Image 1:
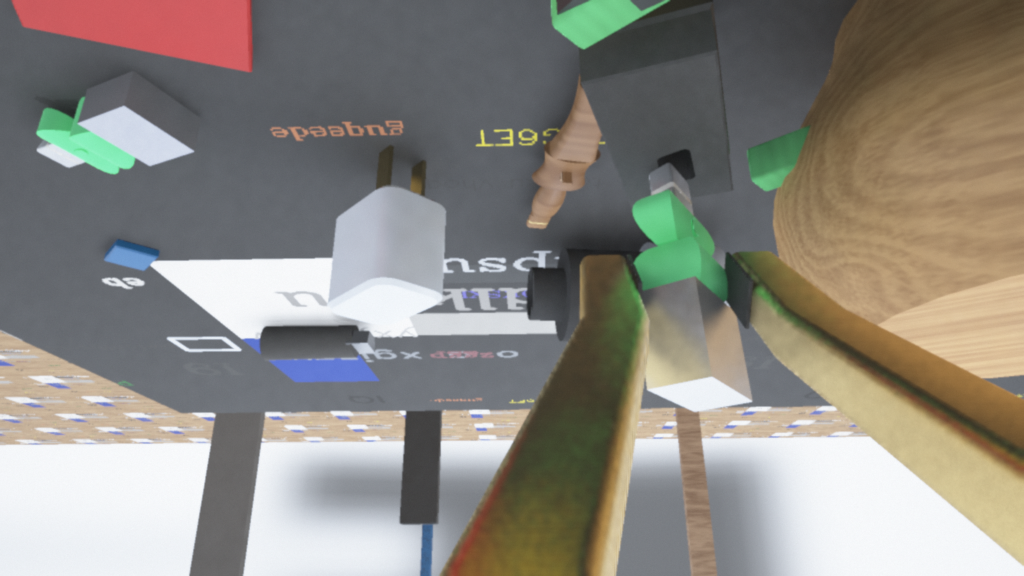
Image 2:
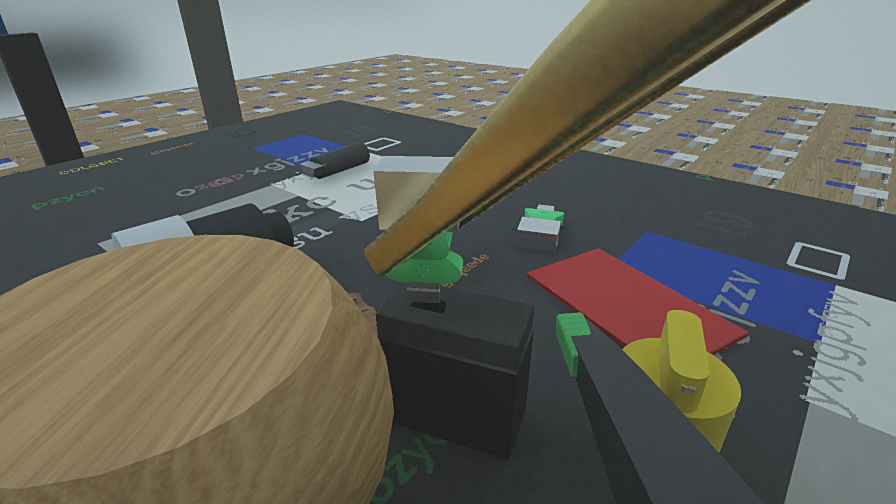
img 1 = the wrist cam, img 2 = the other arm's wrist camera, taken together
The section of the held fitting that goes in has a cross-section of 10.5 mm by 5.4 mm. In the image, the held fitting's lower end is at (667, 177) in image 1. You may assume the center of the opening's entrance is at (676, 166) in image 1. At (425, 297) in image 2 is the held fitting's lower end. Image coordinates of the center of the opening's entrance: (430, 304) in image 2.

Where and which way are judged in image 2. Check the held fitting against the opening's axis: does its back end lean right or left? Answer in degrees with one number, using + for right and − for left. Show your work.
Tip at (425, 297)
30 mm back along its center line: (421, 216)
If it were straight, that would be at (423, 214)
The difference has a component of 2.0 px left
At about 3.37 px/mm, that's 2.0 / 3.37 = 0.6 mm
Its back end leans asin(0.6 / 30) = 1° that way, so its tip points right
Answer: -1
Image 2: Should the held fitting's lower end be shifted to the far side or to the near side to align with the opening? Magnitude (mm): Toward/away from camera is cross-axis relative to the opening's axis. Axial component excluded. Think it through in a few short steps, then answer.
Image 2: tip at (425, 297), opening at (430, 304)
Image 1: tip at (667, 177), opening at (676, 166)
Let g be the gap along the axis, d the offset away from image 2's camera, and s the offset to the right in image 2
s ≈ -1.4 mm
In image 2 it looks 2.2 mm out along the axis: 0.82 g + 0.58 d = 2.2
In image 1 it looks -2.0 mm across the axis (right is positive): -0.88 d - 0.47 s = -2.0
Solving: g = 0.5 mm, d = 3.0 mm
Answer: Near side, 3.0 mm
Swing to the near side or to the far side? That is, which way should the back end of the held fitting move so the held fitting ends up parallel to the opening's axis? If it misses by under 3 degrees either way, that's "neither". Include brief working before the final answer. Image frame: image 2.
If it were straight, the held fitting would be seen about 55° from end-on
It's seen about 53° from end-on
Its back end leans 55 - 53 = 2° to the near side, so its tip points to the far side
Answer: neither
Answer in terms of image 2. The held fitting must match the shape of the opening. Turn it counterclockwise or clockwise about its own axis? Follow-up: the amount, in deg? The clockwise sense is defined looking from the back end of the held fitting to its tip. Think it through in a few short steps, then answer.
Across its tip, its midline runs from (410, 296) to (440, 298)
Matched to the opening, that would run from (411, 294) to (439, 300)
So it's rolled about 14° counterclockwise
Answer: Clockwise, 14 degrees
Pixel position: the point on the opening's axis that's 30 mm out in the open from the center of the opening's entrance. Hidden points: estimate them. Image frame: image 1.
(691, 303)
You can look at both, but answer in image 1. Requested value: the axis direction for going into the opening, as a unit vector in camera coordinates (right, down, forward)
[0.00, -0.92, 0.39]
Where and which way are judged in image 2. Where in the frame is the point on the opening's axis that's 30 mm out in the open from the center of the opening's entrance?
(428, 220)
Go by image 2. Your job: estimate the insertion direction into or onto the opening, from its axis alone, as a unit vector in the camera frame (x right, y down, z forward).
[0.01, 0.87, 0.49]
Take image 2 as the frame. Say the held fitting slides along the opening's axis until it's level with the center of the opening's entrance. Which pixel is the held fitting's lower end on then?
(425, 299)
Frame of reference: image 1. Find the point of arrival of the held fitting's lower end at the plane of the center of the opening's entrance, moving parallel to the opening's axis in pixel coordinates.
(667, 175)
